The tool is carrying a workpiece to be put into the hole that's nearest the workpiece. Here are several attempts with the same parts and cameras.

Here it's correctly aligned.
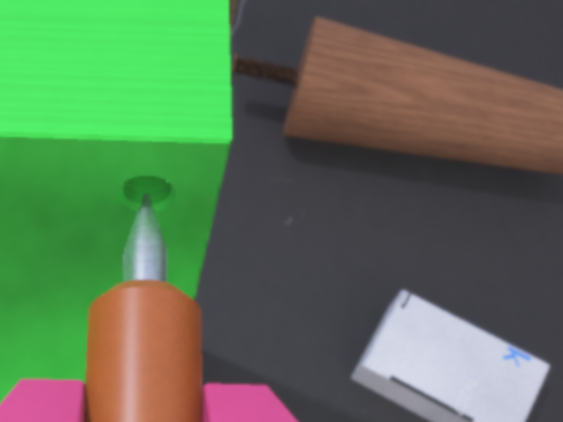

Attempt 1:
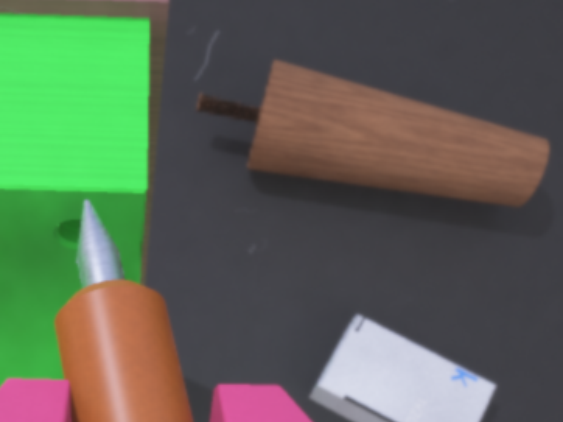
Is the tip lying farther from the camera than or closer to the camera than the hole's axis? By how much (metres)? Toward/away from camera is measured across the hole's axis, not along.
Closer, 0.0103 m
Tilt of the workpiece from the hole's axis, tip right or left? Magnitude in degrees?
Left, 12°
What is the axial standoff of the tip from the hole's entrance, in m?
0.0022 m

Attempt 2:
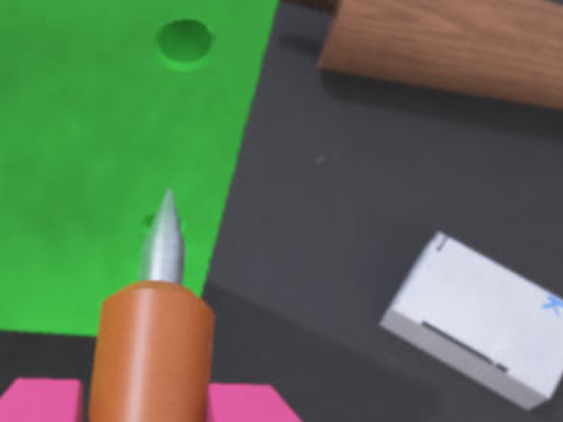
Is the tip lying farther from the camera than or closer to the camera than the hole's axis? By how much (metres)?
Farther, 0.0105 m
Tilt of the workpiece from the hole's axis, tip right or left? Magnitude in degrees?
Right, 2°
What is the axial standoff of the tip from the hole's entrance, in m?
0.0105 m

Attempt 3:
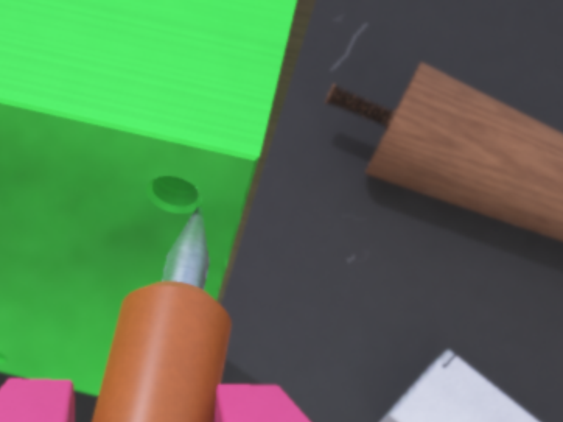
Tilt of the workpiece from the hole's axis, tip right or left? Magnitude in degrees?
Left, 2°
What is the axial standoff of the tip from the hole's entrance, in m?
0.0010 m

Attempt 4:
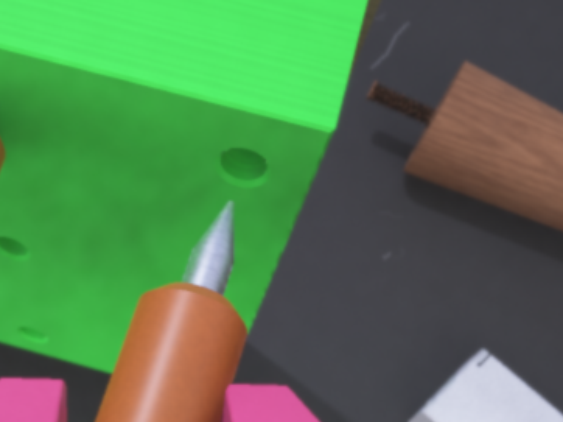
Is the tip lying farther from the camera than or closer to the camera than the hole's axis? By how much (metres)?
Closer, 0.0021 m
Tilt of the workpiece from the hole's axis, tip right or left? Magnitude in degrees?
Right, 2°
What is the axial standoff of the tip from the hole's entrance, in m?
0.0067 m

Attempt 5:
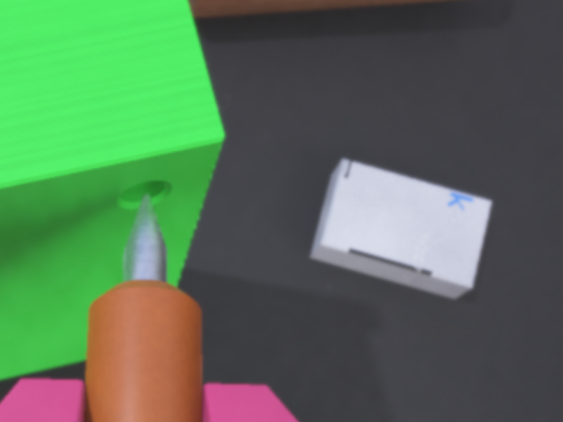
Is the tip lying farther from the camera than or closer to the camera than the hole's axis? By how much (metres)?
Closer, 0.0031 m
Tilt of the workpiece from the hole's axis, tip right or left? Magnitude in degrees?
Right, 13°
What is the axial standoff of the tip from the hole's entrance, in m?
0.0015 m

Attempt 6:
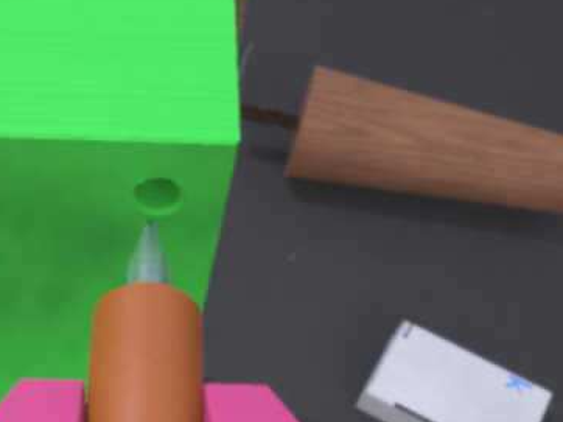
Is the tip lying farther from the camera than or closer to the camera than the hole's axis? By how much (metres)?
Farther, 0.0019 m
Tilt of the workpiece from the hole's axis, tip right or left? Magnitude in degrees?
0°
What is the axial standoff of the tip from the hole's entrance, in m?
0.0023 m

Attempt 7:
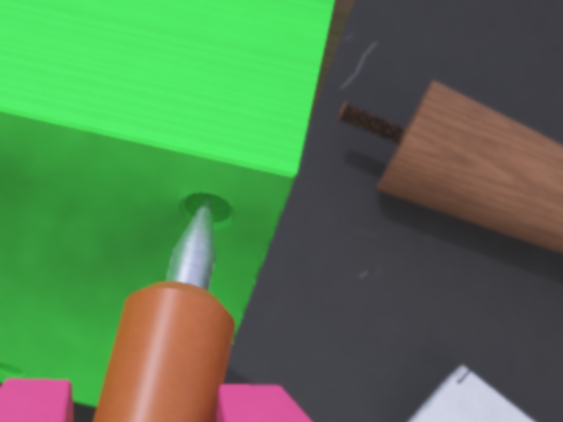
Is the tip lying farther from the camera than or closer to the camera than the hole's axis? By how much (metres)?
Closer, 0.0024 m
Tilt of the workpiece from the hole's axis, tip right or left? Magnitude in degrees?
Left, 1°
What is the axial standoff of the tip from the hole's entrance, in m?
0.0002 m
